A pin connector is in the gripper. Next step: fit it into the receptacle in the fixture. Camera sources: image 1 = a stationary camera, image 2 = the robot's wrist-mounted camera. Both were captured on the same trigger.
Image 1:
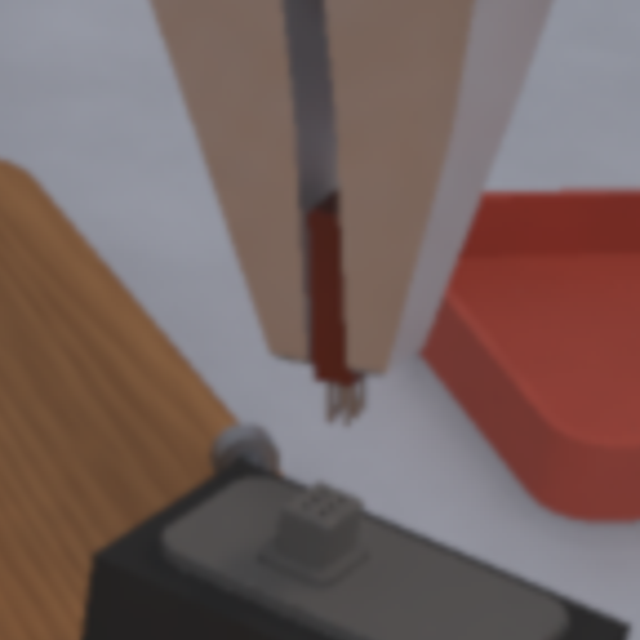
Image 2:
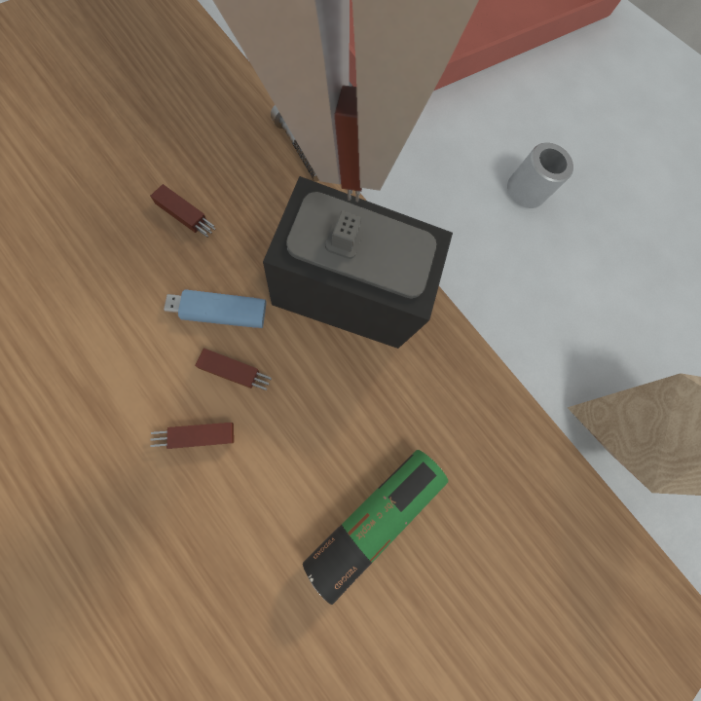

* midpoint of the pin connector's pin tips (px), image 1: (347, 415)
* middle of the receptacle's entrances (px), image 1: (323, 502)
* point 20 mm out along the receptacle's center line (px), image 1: (345, 376)
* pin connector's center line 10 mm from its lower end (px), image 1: (345, 350)
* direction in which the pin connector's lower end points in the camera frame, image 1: [0.08, 0.90, 0.42]
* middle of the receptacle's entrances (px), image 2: (347, 225)
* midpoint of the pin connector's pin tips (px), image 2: (355, 193)
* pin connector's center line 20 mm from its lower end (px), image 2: (352, 142)
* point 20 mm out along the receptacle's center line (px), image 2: (356, 186)
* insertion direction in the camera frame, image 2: [-0.14, 0.24, 0.96]
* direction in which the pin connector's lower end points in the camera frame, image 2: [0.04, 0.24, 0.97]
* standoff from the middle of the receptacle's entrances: 12 mm
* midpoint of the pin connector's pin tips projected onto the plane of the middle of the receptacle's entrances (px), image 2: (349, 216)
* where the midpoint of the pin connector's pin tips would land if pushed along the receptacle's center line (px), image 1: (333, 492)
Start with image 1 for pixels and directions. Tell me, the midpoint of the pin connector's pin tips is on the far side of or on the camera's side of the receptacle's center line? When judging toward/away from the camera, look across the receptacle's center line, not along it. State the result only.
far side
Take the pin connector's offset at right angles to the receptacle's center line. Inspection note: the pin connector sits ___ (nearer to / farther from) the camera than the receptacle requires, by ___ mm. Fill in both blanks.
Farther from, 3 mm
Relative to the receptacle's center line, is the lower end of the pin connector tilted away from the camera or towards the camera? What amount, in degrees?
1 degree towards
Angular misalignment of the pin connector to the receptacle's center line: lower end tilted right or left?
right
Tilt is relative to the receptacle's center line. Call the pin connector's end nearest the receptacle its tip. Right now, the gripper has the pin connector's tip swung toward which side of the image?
Right
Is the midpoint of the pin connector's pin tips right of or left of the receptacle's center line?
right
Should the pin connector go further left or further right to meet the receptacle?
left
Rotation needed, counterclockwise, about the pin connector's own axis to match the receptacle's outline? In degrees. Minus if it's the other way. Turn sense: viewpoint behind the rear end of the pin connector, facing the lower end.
-5
